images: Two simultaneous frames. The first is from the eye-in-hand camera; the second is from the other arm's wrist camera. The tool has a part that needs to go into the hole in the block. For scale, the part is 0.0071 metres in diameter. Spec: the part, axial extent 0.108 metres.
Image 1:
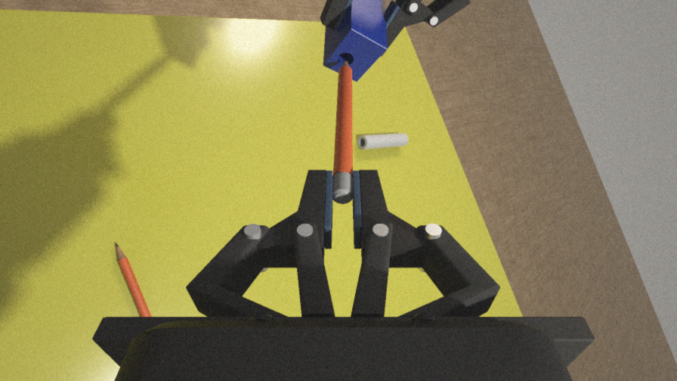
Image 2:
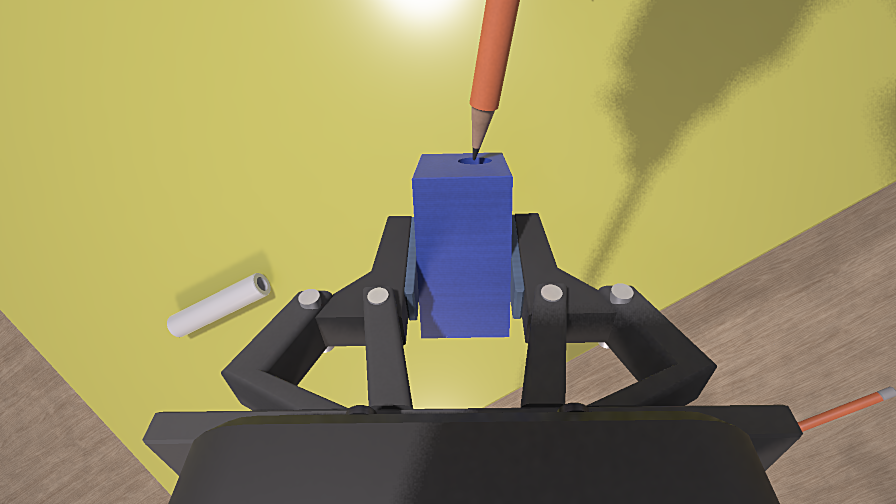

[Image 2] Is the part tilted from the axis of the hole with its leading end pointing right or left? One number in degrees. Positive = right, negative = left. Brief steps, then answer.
Leading end at (474, 159)
30 mm back along its center line: (496, 38)
If it were straight, that would be at (472, 33)
The difference has a component of 22.5 px right
At about 4.36 px/mm, that's 22.5 / 4.36 = 5.2 mm
Its tail end leans asin(5.2 / 30) = 10° that way, so its leading end points left
Answer: -10
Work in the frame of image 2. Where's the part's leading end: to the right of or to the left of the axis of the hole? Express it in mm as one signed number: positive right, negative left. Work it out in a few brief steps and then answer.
Leading end at (474, 159), hole at (474, 160)
Gap along the axis ≈ 0.2 mm
Pushed straight in, it lands at (474, 160)
Its miss has a component of 0.8 px left
Scale that way ≈ 3.84 px/mm
Offset = 0.8 / 3.84 = 0.2 mm
Answer: -0.2
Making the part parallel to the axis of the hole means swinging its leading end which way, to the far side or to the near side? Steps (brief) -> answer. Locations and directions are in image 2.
If it were straight, the part would be seen about 79° from end-on
It's seen about 64° from end-on
Its tail end leans 79 - 64 = 15° to the near side, so its leading end points to the far side
Answer: Near side
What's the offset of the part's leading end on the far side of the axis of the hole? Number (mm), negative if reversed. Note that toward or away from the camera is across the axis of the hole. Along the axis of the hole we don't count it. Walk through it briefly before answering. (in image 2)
Image 2: leading end at (474, 159), hole at (474, 160)
Image 1: leading end at (345, 60), hole at (345, 59)
Let g be the gap along the axis, d the offset away from image 2's camera, and s the offset to the right in image 2
s ≈ -0.2 mm
In image 2 it looks 0.3 mm out along the axis: 0.98 g + 0.2 d = 0.3
In image 1 it looks 0.0 mm across the axis (right is positive): -0.55 d - 0.84 s = 0.0
Solving: g = 0.2 mm, d = 0.3 mm
Answer: 0.3
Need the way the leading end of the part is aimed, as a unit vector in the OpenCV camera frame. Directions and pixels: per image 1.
[0.02, -0.69, 0.72]
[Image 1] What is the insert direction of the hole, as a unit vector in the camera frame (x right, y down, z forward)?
[0.02, -0.88, 0.47]
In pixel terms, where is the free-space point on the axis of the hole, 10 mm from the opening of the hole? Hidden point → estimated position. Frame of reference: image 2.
(474, 121)
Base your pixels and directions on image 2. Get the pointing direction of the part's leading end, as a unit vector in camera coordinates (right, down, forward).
[-0.14, 0.78, 0.61]
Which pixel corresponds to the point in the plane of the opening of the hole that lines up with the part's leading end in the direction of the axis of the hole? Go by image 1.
(345, 59)
